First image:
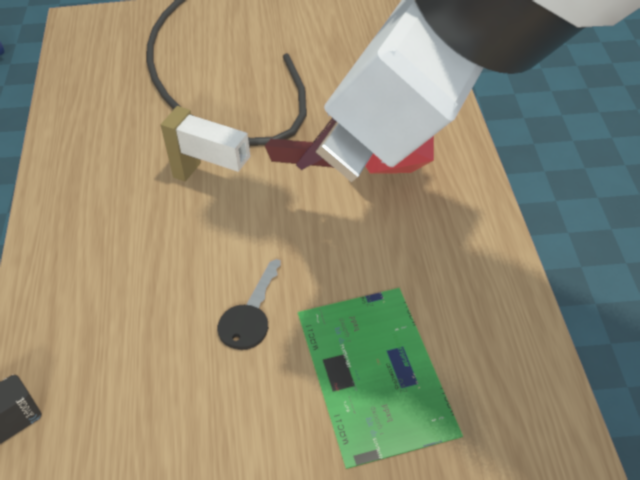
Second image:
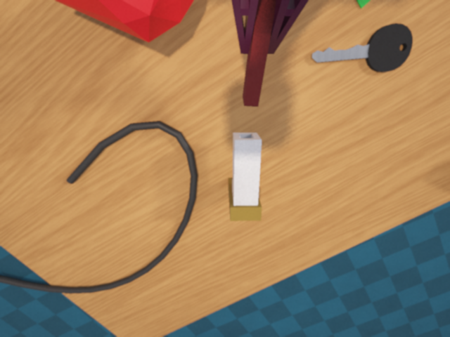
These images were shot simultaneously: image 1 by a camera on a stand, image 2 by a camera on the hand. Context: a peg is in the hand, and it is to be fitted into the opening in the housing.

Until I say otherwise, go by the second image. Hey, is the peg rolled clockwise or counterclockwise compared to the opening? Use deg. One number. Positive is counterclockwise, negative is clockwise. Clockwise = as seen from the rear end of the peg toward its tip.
0

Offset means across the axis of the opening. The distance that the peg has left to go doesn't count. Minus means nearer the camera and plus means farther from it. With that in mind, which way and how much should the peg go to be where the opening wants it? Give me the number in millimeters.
+8.6 mm

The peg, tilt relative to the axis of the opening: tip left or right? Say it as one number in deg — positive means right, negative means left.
-6

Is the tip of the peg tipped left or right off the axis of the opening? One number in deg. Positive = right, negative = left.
-6

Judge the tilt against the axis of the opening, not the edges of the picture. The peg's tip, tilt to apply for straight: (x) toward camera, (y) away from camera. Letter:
x

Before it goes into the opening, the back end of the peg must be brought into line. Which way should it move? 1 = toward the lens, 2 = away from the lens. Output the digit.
2

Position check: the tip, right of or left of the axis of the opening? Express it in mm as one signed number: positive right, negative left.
1.1

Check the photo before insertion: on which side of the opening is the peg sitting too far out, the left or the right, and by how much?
The right, 1.1 mm
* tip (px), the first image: [270, 150]
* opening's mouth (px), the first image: [242, 152]
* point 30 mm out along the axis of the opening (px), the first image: [291, 168]
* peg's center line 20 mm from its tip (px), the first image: [300, 152]
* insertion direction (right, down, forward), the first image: [-0.90, -0.31, 0.31]
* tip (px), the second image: [249, 101]
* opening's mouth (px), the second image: [246, 135]
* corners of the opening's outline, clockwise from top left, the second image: [239, 133], [251, 133], [254, 138], [240, 138]
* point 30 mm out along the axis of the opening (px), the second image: [248, 74]
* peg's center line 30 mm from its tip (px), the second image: [261, 25]
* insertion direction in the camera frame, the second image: [0.00, 0.93, 0.36]
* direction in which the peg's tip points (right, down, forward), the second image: [-0.07, 0.76, 0.64]
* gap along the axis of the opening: 18.0 mm
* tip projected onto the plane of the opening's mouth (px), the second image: [248, 139]
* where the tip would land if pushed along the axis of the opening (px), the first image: [241, 140]

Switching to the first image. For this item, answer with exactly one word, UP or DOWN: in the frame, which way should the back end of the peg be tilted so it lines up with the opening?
DOWN
